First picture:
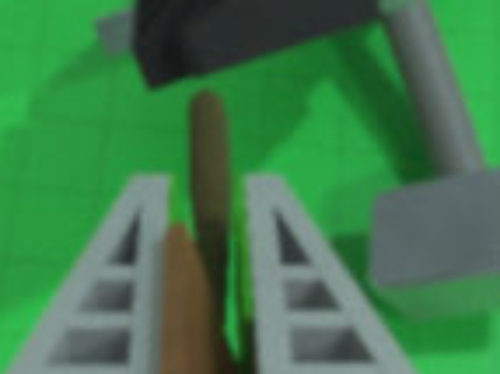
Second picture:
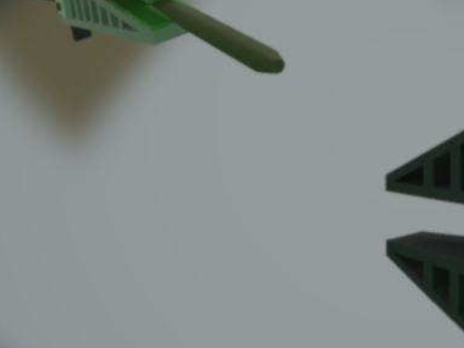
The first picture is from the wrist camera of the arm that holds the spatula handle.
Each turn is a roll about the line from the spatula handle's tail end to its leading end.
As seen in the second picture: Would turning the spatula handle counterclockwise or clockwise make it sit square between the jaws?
counterclockwise

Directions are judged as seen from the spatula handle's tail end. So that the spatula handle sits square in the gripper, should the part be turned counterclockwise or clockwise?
clockwise
